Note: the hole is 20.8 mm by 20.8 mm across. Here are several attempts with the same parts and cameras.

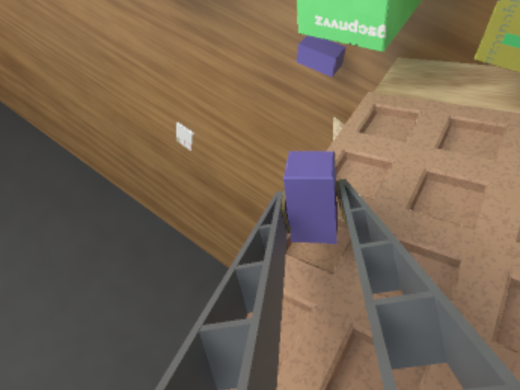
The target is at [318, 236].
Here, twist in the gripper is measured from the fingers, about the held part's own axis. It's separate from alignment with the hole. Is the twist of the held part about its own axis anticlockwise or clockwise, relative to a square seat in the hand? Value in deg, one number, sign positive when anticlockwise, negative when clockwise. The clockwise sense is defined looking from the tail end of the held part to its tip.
-9

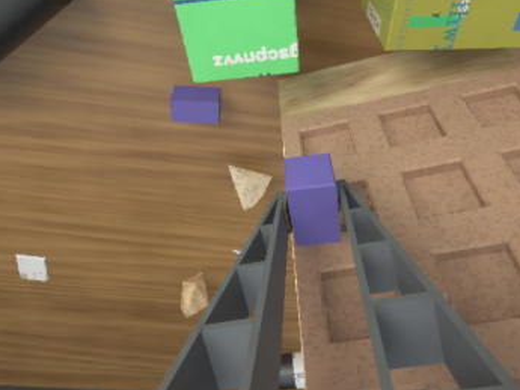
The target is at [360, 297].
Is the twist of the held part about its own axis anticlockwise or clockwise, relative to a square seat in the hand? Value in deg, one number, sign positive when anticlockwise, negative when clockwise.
0
